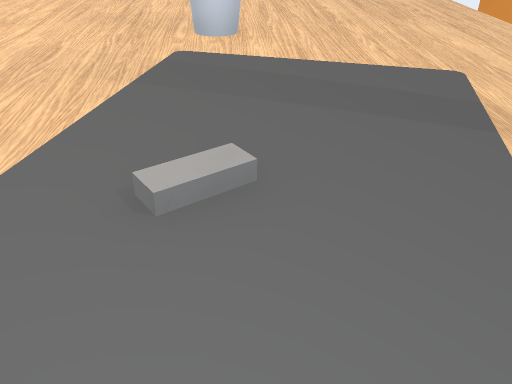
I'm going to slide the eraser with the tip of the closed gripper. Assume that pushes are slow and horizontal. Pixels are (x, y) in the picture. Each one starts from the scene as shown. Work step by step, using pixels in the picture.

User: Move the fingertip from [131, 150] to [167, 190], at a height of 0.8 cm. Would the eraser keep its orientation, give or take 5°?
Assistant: Center of mass: [197, 176]
Looking along the push, its line passes 1.9 cm right of the center of mass.
Pushing on the right turns it counterclockwise.
Answer: No.

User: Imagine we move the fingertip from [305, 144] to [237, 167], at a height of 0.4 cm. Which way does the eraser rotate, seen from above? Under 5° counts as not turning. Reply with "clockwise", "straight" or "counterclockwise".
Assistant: Center of mass: [197, 176]
The line of the push goes through the center of mass.
That leaves almost no lever to turn it.
Answer: straight

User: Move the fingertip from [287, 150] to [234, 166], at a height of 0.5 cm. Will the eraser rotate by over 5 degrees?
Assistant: Center of mass: [197, 176]
The line of the push goes through the center of mass.
That leaves almost no lever to turn it.
Answer: No

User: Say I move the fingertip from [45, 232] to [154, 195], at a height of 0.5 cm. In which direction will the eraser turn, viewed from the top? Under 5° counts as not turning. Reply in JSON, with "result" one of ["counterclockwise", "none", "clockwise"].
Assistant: Center of mass: [197, 176]
Looking along the push, its line passes 0.2 cm right of the center of mass.
That leaves almost no lever to turn it.
Answer: {"result": "none"}

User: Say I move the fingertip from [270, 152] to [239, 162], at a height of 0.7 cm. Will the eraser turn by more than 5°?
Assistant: Center of mass: [197, 176]
The line of the push goes through the center of mass.
That leaves almost no lever to turn it.
Answer: No.
